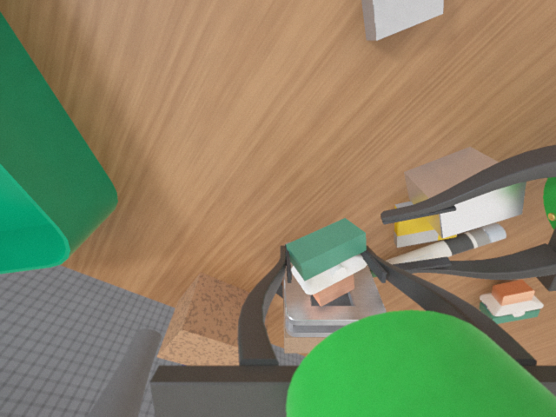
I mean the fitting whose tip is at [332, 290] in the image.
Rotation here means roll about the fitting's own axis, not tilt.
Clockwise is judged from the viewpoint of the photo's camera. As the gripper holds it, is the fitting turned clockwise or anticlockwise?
Anticlockwise
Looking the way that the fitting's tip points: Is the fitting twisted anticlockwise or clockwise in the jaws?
Anticlockwise
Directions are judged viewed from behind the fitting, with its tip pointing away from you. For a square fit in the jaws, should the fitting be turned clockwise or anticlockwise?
Clockwise
